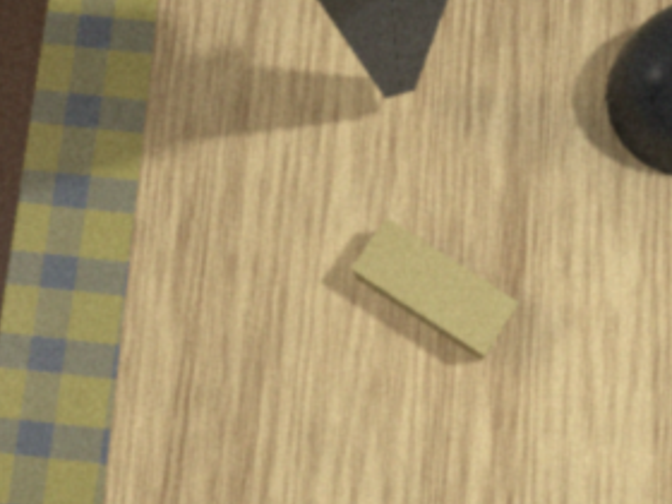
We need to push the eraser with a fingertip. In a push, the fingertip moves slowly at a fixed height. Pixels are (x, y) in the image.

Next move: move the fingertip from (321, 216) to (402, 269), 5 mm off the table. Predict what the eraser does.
It slides along with almost no turn.
